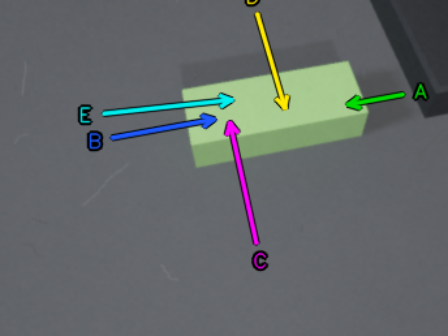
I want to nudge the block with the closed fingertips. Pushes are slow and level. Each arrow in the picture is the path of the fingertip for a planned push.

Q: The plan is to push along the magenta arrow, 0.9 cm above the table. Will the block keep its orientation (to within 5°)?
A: No

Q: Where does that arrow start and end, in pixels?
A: From (256, 243) to (230, 122)
